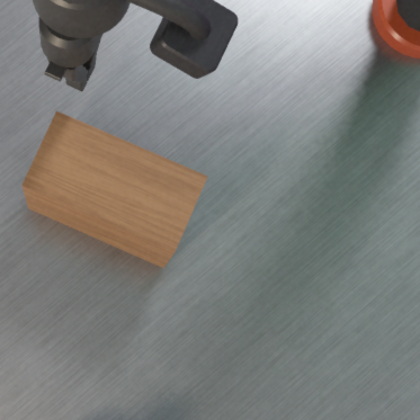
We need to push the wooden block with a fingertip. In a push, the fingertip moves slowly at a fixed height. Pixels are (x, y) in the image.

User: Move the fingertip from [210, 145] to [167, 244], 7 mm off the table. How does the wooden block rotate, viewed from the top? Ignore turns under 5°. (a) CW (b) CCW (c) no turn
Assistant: a
